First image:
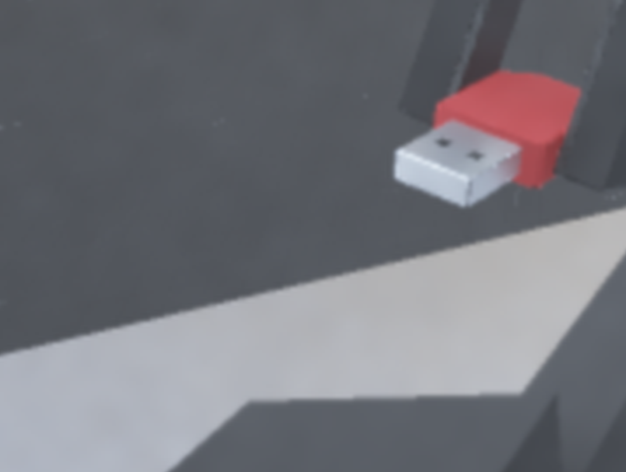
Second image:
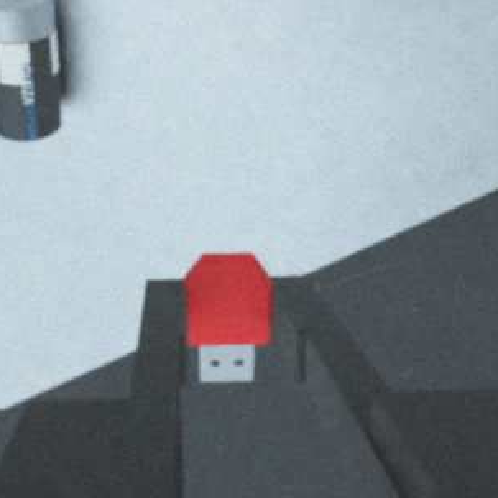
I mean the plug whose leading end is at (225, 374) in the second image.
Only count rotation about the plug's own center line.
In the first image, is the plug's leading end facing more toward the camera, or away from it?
toward
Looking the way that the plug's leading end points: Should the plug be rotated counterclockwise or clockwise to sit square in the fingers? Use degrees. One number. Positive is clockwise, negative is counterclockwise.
0
